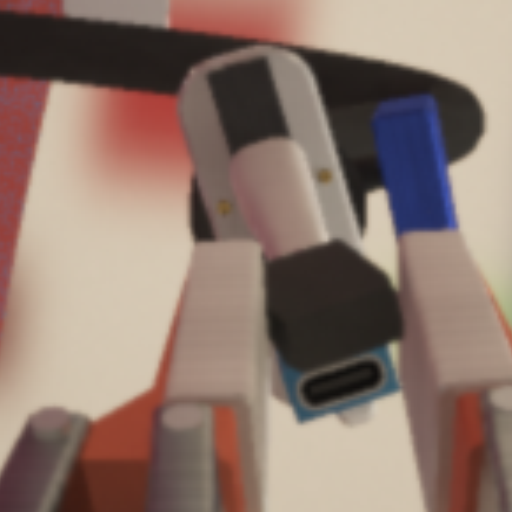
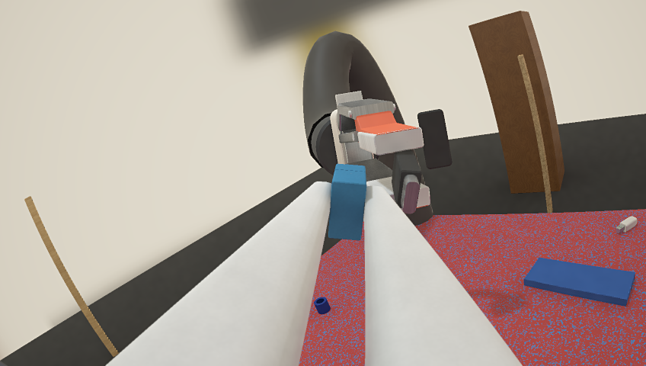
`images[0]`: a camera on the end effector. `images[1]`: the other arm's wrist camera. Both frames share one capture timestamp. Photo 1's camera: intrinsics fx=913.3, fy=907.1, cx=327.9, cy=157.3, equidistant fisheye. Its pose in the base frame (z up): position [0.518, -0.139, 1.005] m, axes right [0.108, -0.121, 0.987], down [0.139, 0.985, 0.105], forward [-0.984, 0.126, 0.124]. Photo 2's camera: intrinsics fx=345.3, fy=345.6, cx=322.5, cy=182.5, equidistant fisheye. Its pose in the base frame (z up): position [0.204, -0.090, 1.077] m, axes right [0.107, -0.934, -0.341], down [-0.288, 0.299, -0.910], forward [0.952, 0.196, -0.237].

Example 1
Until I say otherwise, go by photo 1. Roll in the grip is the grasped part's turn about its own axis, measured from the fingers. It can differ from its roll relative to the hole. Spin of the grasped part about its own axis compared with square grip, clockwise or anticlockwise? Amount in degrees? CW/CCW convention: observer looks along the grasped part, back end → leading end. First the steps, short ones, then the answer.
Across its leading end, its midline runs from [248, 282] to [330, 255]
Square in the fingers, that would run from [247, 273] to [331, 264]
So it's rolled about 13° anticlockwise
So: 13° anticlockwise

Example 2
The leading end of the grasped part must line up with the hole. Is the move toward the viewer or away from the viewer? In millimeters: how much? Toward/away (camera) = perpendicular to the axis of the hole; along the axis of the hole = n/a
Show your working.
Photo 1: leading end at [289, 269], hole at [341, 382]
Photo 2: leading end at [411, 198], hole at [348, 190]
Let g be the gap along the axis, d the offset away from photo 1's camera, and s the offset to the right in photo 1
s ≈ -1.4 mm
In photo 1 it looks -23.9 mm out along the axis: 0.41 g + 0.91 d + 0.01 s = -23.9
In photo 2 it looks 28.2 mm across the axis (right is positive): -1.0 d + 0.06 s = 28.2
Solving: g = 4.5 mm, d = -28.3 mm
So: 28.3 mm away

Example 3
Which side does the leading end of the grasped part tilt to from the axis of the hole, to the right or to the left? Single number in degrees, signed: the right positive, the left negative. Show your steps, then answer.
Leading end at [289, 269]
30 mm back along its center line: [329, 311]
If it were straight, that would be at [307, 318]
The difference has a component of 22.7 px to the right
At about 6.28 px/mm, that's 22.7 / 6.28 = 3.6 mm
Its back end leans asin(3.6 / 30) = 7° that way, so its leading end points to the left
So: -7

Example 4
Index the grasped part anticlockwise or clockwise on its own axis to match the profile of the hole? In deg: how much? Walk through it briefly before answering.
Across its leading end, its midline runs from [248, 282] to [330, 255]
Matched to the hole, that would run from [249, 283] to [329, 255]
So it's rolled about 1° clockwise
So: 1° anticlockwise
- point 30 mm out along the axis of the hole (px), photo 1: [367, 446]
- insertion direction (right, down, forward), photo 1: [-0.14, -0.14, 0.98]
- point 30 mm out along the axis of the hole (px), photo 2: [350, 170]
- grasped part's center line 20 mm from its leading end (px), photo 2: [405, 179]
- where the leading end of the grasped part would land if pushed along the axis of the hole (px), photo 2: [412, 202]
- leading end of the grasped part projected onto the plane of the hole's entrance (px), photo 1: [287, 262]

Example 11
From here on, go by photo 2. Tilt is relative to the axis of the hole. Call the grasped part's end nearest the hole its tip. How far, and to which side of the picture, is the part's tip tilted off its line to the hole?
2° to the left

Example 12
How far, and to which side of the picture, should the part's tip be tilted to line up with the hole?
2° to the right

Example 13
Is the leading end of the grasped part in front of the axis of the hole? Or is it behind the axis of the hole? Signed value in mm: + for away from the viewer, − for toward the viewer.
10.5
